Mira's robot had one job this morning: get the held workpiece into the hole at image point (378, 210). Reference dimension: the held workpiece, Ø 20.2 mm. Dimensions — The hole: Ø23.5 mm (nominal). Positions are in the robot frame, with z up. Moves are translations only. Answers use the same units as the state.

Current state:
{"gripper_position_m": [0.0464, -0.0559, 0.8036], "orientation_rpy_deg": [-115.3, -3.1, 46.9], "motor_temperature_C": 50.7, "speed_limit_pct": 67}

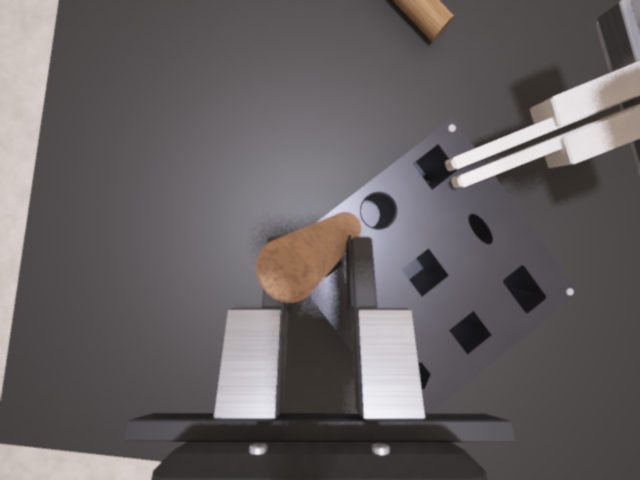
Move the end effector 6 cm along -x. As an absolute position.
[-0.0136, -0.0559, 0.8036]
